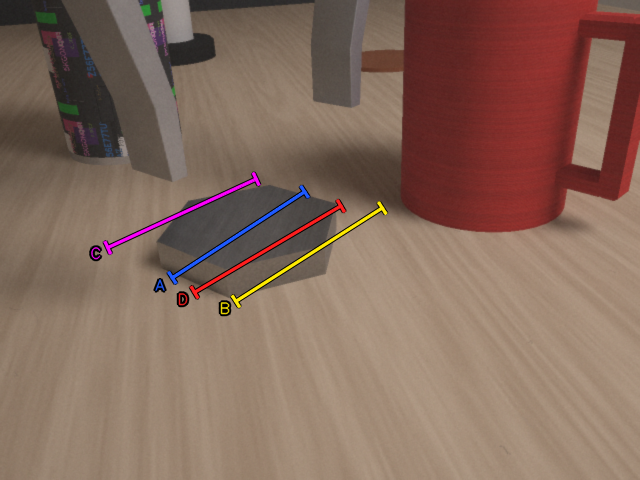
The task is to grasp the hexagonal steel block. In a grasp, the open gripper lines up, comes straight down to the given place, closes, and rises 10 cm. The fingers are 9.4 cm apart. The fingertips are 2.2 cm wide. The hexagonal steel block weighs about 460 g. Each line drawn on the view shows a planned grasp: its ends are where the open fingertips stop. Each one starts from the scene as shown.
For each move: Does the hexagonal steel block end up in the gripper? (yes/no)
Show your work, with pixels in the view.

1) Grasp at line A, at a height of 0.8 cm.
Open fingertips: (172, 277) and (304, 191)
Way in: clear.
The fingers overlap it by 0.5 cm from their tips.
Width at the pads: 7.3 cm
Once gripped, the pads press on it about 5° from head-on.
Weight: about 460 g
Center of mass: (251, 234), 0.3 cm horizontally from the middle of where it's gripped
The pads can hold that.
Answer: yes

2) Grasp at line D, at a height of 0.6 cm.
Open fingertips: (194, 292) and (340, 205)
Way in: clear.
The fingers overlap it by 0.8 cm from their tips.
Width at the pads: 7.1 cm
Once gripped, the pads press on it head-on.
Weight: about 460 g
Center of mass: (251, 234), 1.4 cm horizontally from the middle of where it's gripped
The pads can hold that.
Answer: yes
